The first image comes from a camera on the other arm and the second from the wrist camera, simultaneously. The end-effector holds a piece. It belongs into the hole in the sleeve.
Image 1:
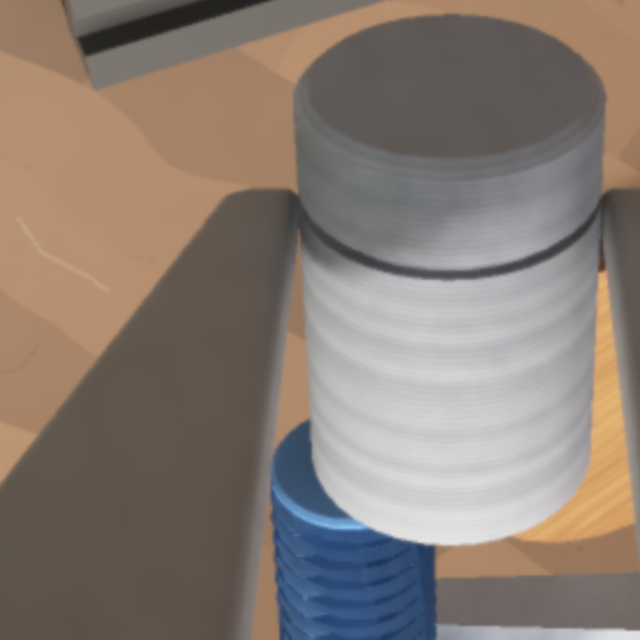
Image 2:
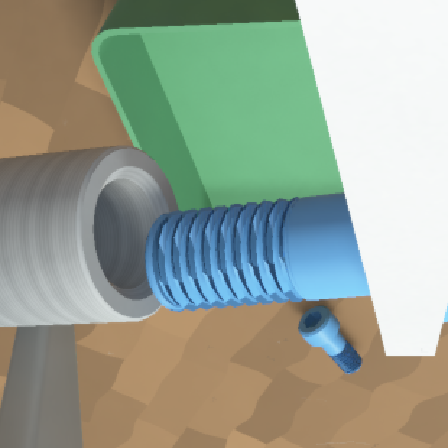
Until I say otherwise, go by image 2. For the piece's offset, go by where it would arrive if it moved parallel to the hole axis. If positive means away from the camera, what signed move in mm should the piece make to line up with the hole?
-6.1 mm
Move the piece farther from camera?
No
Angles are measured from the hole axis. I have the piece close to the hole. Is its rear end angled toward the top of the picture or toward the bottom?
Top
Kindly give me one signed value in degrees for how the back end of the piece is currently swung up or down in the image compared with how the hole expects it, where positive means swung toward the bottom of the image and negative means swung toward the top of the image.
-1.8°
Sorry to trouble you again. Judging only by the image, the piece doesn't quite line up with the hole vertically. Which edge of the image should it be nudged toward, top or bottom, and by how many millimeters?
Top, 3.6 mm
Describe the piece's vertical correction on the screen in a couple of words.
Move it up
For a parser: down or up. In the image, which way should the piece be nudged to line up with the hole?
up
